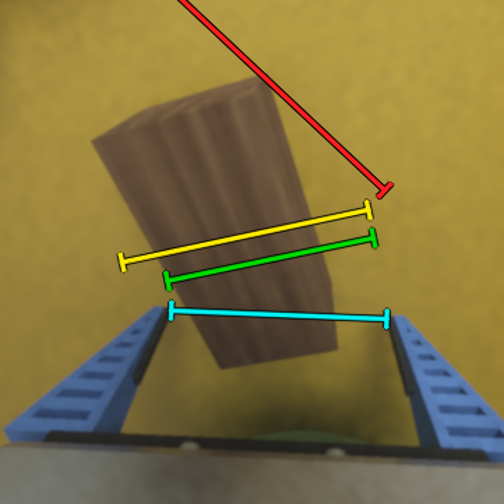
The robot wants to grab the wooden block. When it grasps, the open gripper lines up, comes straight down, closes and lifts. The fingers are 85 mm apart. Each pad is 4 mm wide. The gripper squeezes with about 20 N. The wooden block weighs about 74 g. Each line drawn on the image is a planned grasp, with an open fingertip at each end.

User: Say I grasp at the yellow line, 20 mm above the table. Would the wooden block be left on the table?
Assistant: No.
